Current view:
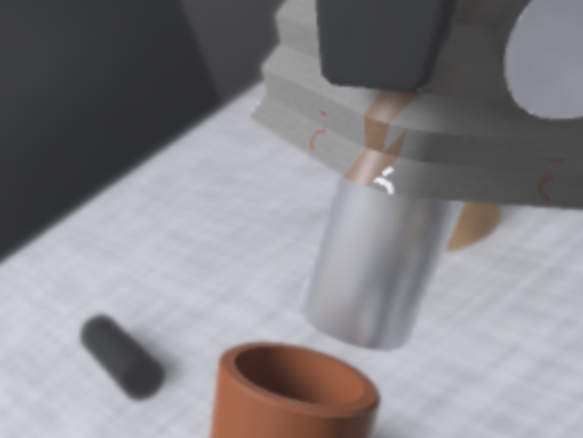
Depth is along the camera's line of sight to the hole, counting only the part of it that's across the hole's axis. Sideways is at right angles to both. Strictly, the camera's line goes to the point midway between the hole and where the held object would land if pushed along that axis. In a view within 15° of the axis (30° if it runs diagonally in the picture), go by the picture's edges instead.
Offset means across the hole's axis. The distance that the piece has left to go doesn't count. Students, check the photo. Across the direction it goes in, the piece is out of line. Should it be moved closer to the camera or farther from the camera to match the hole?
Closer
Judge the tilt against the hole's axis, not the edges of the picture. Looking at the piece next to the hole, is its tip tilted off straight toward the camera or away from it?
Its tip is tilted off away from the camera.
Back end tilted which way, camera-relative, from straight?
Toward the camera.
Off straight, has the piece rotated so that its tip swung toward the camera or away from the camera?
Away from the camera
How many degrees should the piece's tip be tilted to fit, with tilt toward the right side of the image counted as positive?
7°
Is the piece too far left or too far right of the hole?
right
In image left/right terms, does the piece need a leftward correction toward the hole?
Yes
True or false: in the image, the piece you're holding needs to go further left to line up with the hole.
True
